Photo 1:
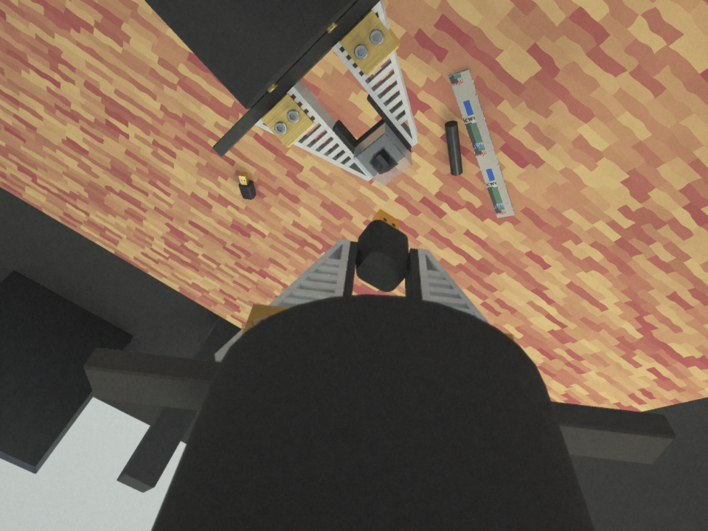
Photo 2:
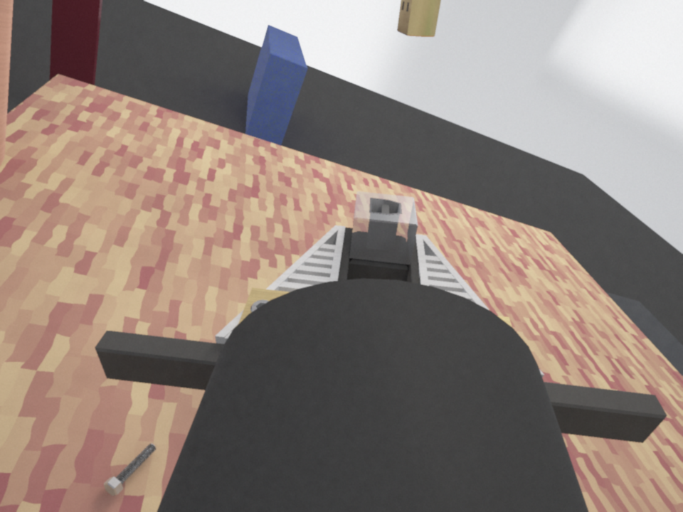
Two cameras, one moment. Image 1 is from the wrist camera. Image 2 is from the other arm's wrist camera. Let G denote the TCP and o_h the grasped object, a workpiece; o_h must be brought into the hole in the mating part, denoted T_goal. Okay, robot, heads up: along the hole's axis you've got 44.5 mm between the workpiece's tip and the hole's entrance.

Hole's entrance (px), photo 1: (382, 162)
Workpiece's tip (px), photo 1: (383, 221)
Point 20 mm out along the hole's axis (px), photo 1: (381, 182)
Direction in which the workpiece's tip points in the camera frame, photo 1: [0.07, -0.58, 0.81]
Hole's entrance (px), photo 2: (385, 206)
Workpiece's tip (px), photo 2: (416, 34)
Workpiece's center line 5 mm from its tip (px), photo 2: (419, 10)
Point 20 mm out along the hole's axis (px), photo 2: (396, 138)
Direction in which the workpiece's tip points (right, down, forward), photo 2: [-0.08, 0.84, 0.54]
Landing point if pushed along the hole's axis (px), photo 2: (389, 202)
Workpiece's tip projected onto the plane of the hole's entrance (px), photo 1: (385, 169)

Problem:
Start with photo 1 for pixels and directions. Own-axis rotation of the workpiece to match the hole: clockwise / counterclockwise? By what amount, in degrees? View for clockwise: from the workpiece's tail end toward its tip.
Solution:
16° clockwise

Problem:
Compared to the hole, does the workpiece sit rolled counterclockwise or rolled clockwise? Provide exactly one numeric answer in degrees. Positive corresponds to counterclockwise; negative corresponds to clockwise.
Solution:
16

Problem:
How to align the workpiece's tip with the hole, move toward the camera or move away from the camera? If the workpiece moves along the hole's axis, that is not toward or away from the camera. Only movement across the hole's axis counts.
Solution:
Toward

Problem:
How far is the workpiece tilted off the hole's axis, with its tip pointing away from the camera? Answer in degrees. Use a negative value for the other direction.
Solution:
0

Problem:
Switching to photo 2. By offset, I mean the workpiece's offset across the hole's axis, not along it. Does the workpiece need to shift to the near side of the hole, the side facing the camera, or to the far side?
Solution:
near
